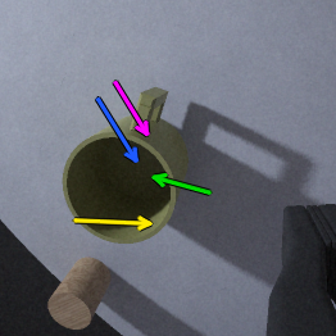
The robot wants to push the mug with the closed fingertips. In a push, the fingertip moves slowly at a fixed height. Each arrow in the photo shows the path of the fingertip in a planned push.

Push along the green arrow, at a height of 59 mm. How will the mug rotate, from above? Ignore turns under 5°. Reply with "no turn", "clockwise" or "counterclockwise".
no turn

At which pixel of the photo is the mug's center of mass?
[135, 163]

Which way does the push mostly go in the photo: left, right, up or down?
left

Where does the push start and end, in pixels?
From [209, 192] to [154, 177]
